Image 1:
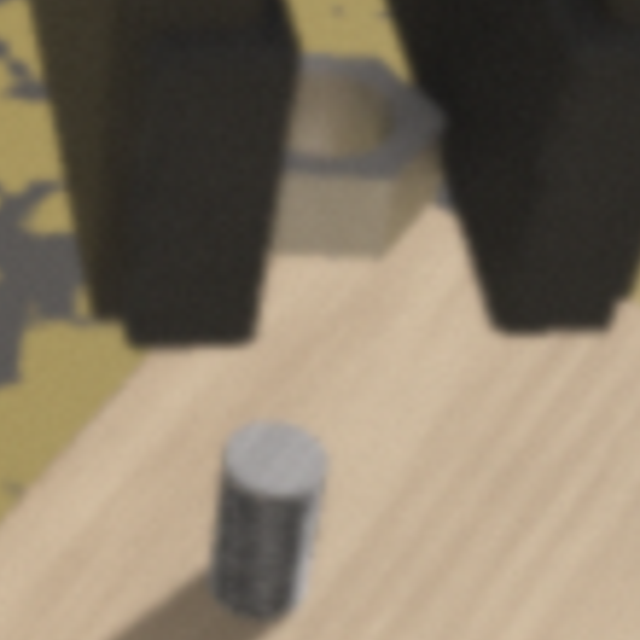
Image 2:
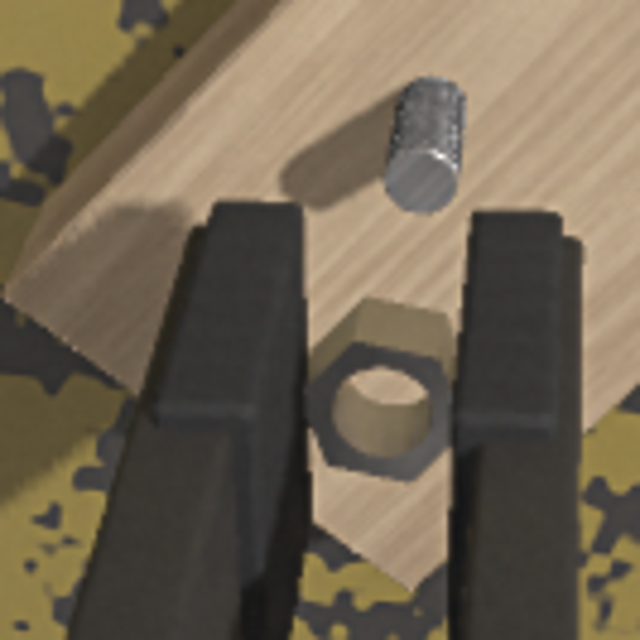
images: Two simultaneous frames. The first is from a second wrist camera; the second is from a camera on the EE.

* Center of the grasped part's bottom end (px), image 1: (317, 196)
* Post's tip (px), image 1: (275, 456)
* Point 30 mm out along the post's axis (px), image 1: (340, 19)
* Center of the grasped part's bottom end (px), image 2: (392, 363)
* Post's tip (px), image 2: (420, 182)
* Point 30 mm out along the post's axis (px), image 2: (377, 460)
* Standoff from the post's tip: 19.9 mm
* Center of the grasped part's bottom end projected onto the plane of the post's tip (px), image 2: (419, 192)
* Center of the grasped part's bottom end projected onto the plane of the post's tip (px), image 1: (276, 468)
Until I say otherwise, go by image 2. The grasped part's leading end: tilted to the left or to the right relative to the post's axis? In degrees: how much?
Right, 2°
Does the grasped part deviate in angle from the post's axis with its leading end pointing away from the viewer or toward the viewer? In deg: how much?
Away, 2°
